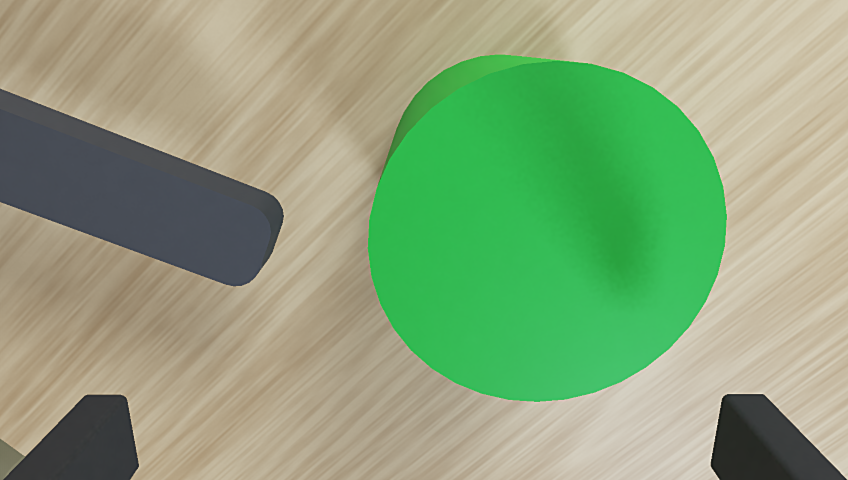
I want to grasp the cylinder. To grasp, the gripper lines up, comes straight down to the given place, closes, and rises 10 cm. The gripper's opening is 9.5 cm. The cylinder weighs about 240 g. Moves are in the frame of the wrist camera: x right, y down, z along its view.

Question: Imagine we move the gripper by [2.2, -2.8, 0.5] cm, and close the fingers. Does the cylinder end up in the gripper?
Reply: No
